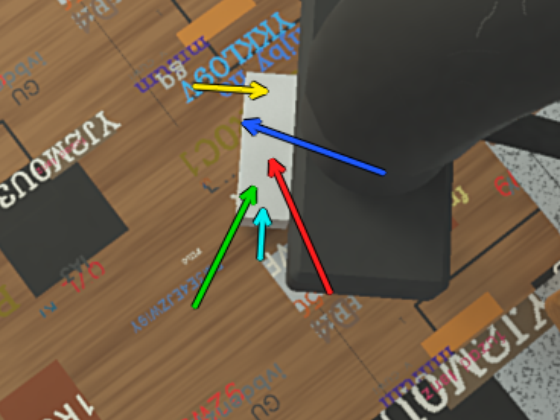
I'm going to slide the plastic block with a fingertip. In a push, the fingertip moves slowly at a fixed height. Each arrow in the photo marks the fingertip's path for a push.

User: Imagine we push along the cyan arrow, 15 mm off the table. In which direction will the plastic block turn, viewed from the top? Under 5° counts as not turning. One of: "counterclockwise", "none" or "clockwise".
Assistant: none
